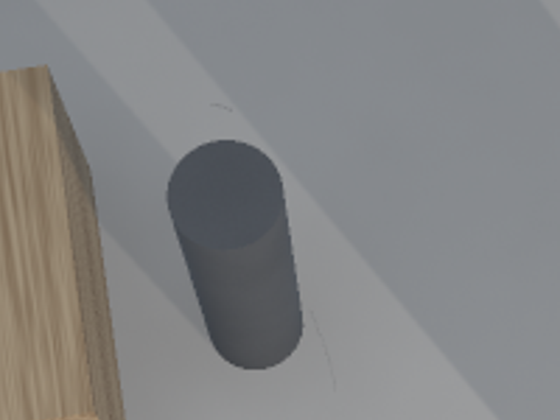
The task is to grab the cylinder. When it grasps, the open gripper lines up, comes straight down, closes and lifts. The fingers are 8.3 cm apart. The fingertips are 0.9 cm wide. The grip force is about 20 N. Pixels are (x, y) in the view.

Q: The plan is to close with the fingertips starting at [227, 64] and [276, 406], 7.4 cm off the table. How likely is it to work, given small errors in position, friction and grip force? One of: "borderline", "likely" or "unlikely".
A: likely
